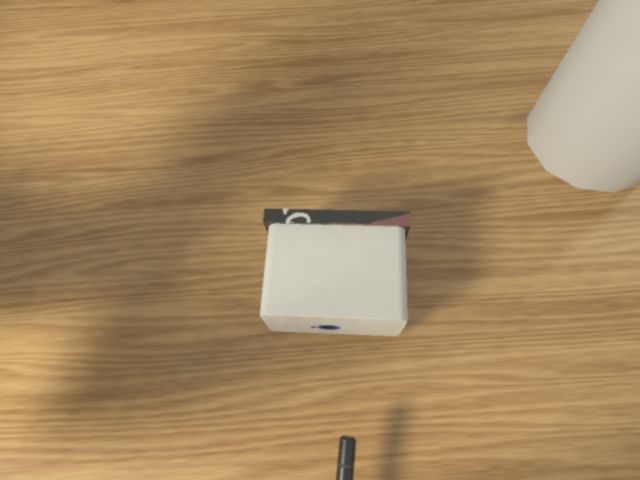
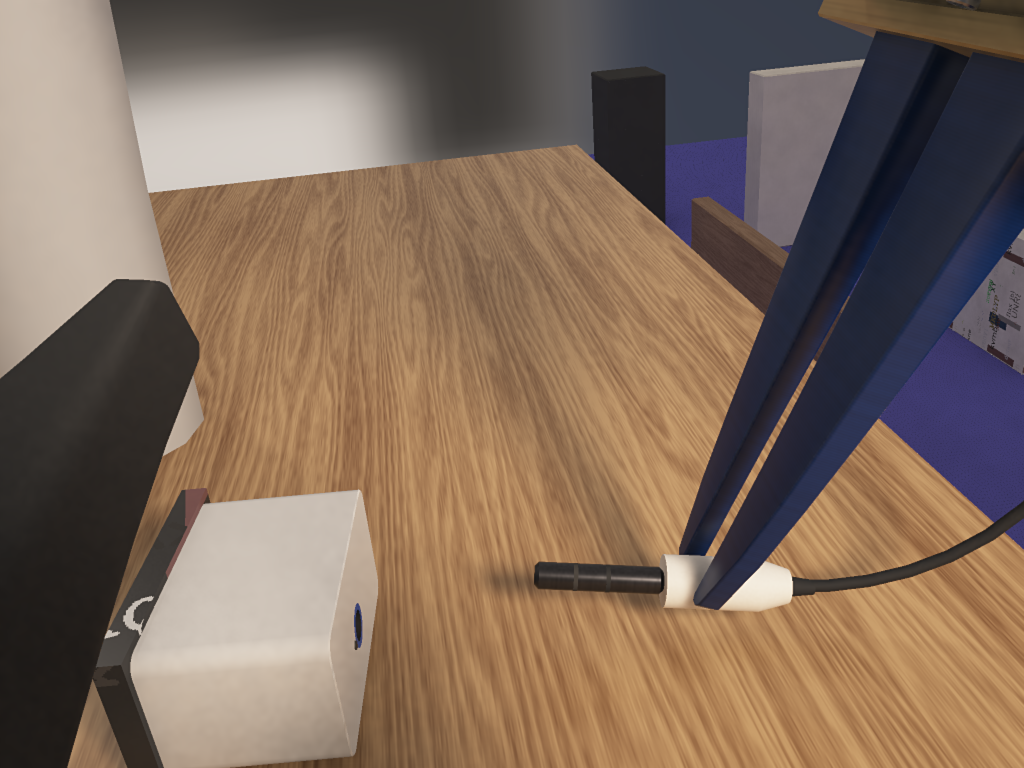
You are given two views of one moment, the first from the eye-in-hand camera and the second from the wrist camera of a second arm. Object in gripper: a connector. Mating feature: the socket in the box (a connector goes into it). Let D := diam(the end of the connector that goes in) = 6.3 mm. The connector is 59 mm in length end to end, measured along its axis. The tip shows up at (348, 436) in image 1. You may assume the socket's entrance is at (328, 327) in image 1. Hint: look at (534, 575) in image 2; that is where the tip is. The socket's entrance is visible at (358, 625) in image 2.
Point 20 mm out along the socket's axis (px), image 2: (446, 617)
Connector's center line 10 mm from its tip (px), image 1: (345, 465)
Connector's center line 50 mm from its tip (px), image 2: (748, 584)
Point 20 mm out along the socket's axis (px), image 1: (326, 377)

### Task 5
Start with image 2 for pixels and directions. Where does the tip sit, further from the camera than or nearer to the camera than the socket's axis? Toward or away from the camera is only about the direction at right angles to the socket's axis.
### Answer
Further

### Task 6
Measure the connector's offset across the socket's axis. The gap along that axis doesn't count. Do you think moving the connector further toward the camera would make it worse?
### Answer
No
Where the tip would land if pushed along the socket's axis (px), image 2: (361, 590)

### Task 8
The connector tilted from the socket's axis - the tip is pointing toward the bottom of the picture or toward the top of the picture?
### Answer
Up

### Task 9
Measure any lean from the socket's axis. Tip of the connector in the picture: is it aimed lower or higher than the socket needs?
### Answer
higher
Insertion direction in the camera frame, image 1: [0.05, -0.92, 0.39]
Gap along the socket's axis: 41 mm
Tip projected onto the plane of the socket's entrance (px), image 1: (350, 326)

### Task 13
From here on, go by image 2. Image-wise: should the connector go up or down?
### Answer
Down

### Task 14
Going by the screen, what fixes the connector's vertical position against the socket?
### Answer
Bring it lower
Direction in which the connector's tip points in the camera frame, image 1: [0.11, -0.95, 0.28]
